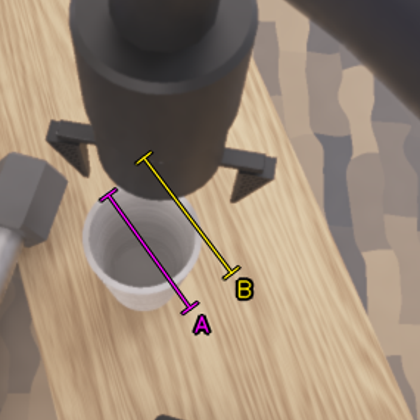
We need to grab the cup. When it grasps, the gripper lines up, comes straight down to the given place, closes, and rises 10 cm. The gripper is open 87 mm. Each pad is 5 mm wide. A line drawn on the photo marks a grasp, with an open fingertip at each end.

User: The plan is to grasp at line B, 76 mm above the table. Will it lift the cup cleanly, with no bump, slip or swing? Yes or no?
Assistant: No
